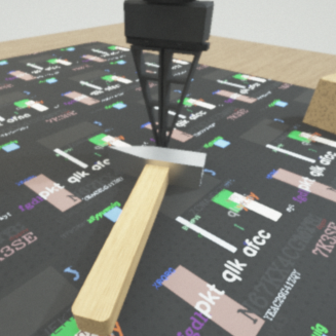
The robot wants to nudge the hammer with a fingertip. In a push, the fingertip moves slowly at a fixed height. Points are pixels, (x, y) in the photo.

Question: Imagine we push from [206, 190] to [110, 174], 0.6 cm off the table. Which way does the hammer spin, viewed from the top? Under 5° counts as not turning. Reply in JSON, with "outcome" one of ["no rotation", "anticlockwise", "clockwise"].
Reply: {"outcome": "clockwise"}
